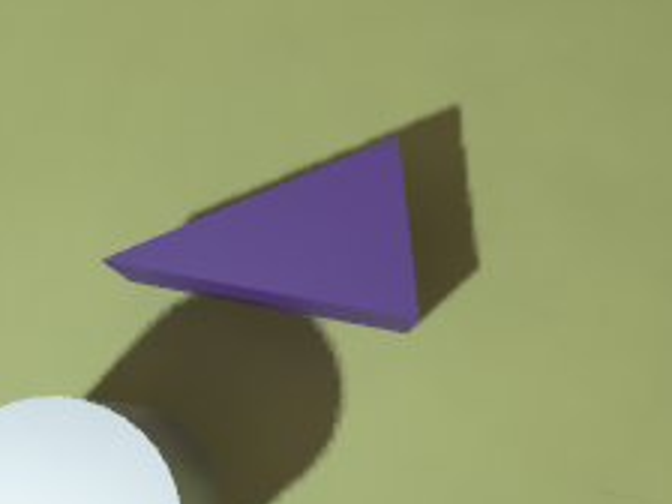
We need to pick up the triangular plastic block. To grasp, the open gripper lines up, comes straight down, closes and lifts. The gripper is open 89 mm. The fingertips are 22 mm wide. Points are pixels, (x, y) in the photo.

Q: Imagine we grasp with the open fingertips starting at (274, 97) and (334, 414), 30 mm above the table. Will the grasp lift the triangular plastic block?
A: Yes.
